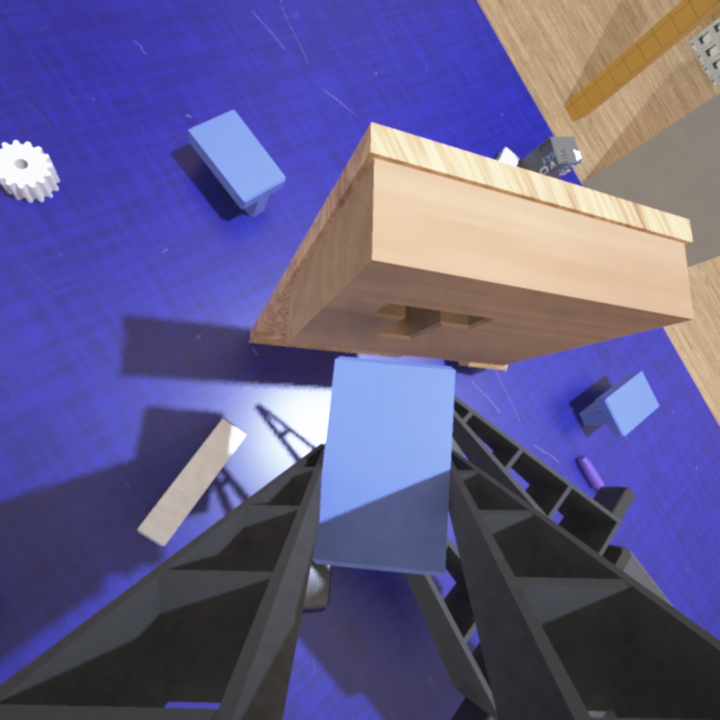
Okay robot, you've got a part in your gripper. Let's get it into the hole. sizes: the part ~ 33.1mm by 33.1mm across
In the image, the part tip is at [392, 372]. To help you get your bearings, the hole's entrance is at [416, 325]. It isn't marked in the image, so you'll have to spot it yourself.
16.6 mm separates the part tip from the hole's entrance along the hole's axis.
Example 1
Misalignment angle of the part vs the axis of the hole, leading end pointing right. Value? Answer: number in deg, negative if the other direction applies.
4
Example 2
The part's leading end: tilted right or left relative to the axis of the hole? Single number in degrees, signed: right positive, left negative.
4
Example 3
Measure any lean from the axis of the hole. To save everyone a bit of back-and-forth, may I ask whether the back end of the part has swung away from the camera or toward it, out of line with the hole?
Toward
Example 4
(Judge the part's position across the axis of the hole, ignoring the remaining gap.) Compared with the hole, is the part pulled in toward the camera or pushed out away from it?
Pulled in
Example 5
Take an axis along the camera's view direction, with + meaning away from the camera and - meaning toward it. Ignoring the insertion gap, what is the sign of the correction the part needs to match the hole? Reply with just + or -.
+
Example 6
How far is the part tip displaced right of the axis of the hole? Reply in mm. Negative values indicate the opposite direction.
-7
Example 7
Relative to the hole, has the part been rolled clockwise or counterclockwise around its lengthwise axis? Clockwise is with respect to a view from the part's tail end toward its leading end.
counterclockwise
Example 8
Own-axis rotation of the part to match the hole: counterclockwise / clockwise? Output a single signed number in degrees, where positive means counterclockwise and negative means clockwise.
-22
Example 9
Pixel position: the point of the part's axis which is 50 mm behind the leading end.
[378, 543]
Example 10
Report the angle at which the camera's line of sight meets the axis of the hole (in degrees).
75 degrees
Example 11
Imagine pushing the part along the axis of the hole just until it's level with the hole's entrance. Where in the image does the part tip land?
[393, 320]
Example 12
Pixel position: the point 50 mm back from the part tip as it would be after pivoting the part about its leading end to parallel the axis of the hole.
[390, 543]
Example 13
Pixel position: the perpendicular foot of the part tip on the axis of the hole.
[415, 375]
